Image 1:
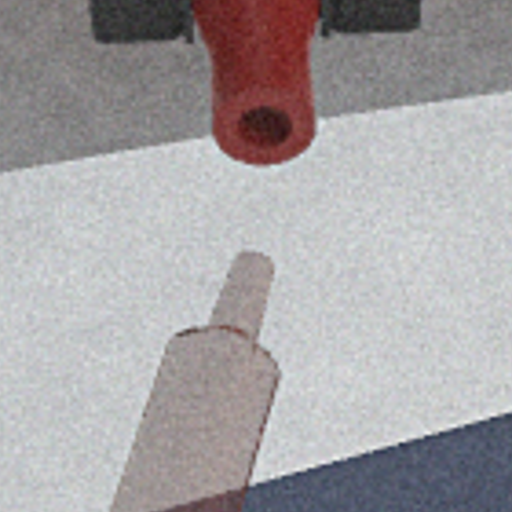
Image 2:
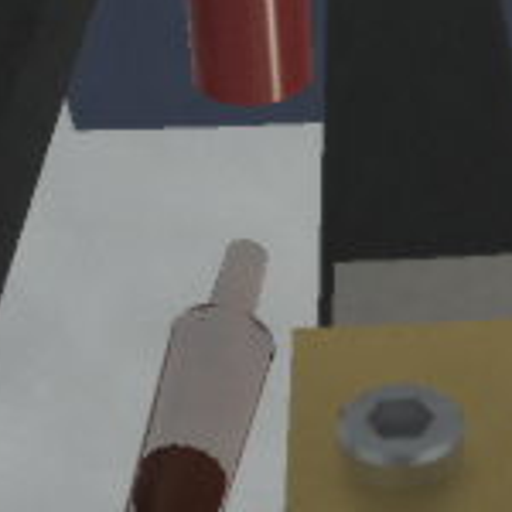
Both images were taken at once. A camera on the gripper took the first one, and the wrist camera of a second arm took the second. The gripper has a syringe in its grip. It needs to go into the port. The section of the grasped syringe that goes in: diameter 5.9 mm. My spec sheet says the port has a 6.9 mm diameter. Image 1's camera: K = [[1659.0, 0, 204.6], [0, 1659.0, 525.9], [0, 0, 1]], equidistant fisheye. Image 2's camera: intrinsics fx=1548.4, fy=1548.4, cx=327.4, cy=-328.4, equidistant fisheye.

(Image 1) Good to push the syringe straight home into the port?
No. Swing the syringe's tail end 16° right and 4° to the near side, pivoting on its tip. Shift the syringe 2.1 mm right. Then guide it straight in.
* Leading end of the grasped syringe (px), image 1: [254, 264]
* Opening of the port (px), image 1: [264, 127]
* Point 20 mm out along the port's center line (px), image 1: [272, 243]
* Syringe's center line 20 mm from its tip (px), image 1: [209, 406]
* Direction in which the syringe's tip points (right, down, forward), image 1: [0.26, -0.84, 0.48]
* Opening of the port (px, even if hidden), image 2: [253, 75]
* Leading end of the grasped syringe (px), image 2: [248, 252]
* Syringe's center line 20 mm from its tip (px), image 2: [214, 371]
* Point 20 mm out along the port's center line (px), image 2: [264, 228]
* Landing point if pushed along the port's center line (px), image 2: [233, 76]
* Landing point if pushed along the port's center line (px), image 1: [247, 127]
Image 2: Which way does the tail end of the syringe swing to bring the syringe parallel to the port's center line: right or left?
Right
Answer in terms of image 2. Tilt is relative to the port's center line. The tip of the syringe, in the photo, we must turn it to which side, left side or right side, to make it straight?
left
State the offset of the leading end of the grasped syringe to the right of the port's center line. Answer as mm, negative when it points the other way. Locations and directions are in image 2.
-2.1
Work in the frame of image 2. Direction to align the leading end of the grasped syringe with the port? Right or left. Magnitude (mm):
Right, 2.1 mm
